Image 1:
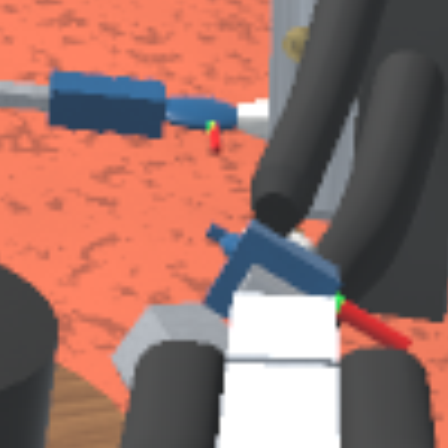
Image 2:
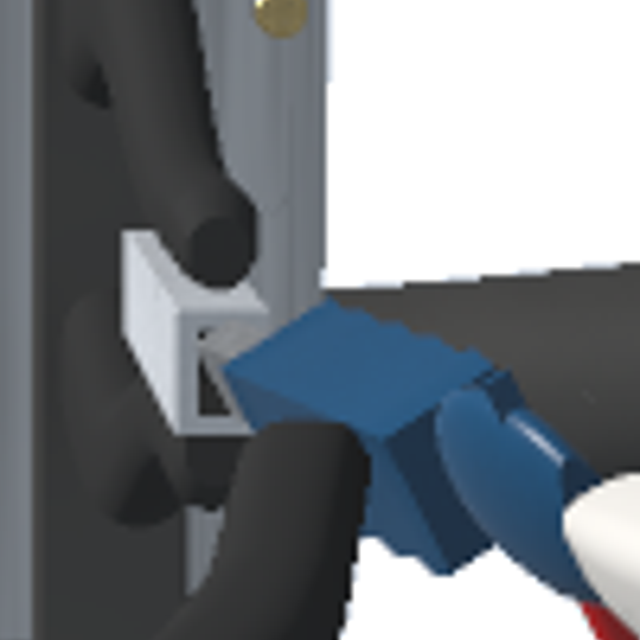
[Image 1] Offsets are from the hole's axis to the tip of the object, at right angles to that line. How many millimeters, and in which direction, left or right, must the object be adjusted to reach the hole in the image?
1.2 mm, right

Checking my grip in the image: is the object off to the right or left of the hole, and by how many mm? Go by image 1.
Left, 1.2 mm

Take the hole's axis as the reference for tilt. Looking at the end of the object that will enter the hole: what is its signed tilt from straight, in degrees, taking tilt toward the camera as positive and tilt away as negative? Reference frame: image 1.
15.8°

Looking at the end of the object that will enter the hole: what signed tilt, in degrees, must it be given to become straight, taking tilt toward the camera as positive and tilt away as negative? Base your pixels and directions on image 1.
-15.8°
